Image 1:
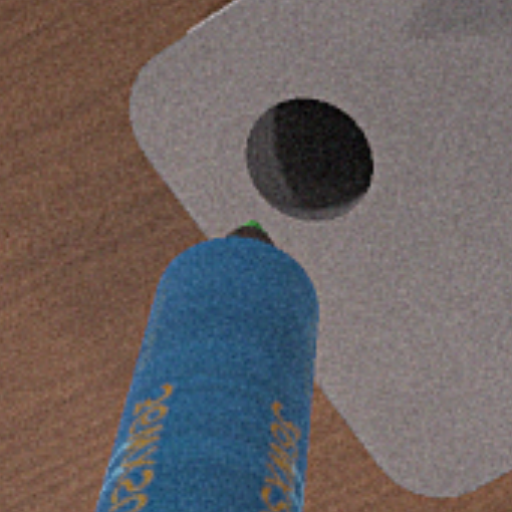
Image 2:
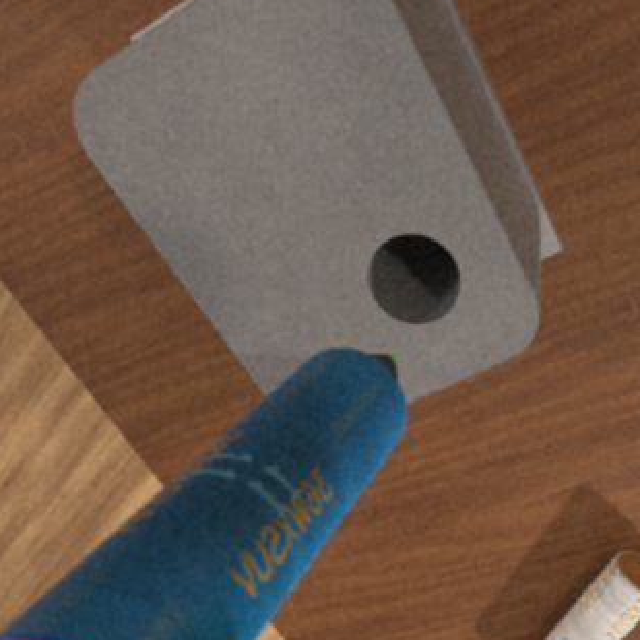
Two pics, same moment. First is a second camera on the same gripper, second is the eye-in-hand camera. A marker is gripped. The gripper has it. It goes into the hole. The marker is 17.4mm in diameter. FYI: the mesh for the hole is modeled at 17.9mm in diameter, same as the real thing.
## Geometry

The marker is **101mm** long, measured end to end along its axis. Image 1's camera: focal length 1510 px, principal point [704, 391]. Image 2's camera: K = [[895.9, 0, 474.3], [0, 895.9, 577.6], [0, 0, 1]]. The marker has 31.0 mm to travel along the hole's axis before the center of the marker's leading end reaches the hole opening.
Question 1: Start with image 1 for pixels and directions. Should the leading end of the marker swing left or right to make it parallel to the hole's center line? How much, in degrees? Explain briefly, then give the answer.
Leading end at [252, 226]
50 mm back along its center line: [212, 452]
If it were straight, that would be at [108, 386]
The difference has a component of 88.8 px right
At about 10.73 px/mm, that's 88.8 / 10.73 = 8.3 mm
Its rear end leans asin(8.3 / 50) = 10° that way, so its leading end points left
Final answer: right, 10°
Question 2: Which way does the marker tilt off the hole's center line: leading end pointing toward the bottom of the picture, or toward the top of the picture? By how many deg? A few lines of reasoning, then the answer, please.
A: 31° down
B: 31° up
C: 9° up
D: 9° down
Leading end at [252, 226]
50 mm back along its center line: [212, 452]
If it were straight, that would be at [108, 386]
The difference has a component of 72.5 px toward the bottom of the picture
At about 9.86 px/mm, that's 72.5 / 9.86 = 7.4 mm
Its rear end leans asin(7.4 / 50) = 9° that way, so its leading end points toward the top of the picture
Final answer: C
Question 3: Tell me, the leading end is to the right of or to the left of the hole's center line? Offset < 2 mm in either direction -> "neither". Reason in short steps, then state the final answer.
Leading end at [252, 226], hole at [309, 161]
Gap along the axis ≈ 31.0 mm
Pushed straight in, it lands at [310, 161]
Its miss has a component of 1.2 px right
Scale that way ≈ 7.09 px/mm
Offset = 1.2 / 7.09 = 0.2 mm
Final answer: neither
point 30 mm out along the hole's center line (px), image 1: [253, 223]
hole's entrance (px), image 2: [414, 280]
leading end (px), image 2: [391, 358]
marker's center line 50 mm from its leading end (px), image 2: [268, 495]
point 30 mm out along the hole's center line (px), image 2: [393, 356]
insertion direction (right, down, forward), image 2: [0.06, -0.67, 0.74]
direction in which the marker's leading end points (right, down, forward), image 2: [0.22, -0.53, 0.82]
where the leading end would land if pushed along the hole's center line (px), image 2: [413, 279]
